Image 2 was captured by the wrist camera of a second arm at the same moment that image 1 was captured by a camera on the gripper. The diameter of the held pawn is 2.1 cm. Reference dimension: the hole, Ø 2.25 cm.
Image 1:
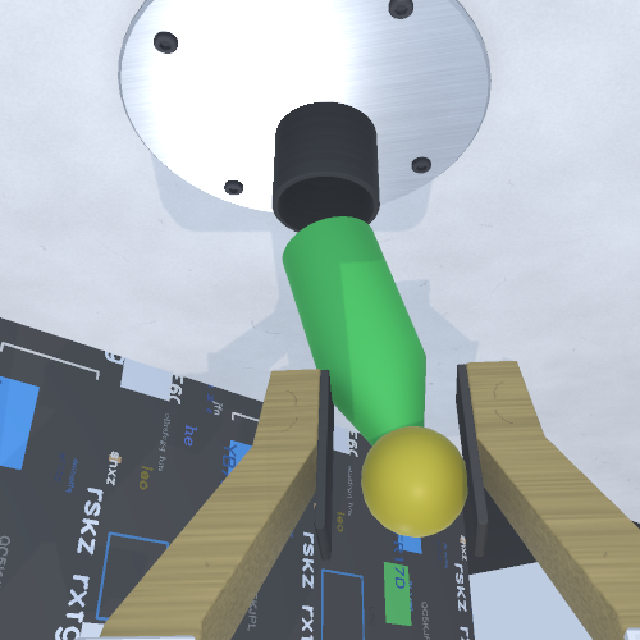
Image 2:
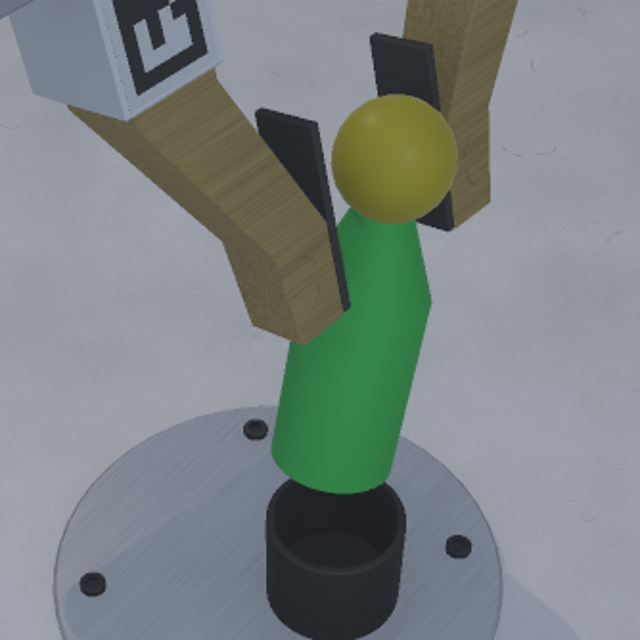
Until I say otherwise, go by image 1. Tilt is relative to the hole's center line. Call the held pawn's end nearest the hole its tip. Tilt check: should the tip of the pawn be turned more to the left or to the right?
right
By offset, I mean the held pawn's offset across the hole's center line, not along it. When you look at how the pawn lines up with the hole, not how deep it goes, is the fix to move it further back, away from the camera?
Yes
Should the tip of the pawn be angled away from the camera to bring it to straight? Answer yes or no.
no
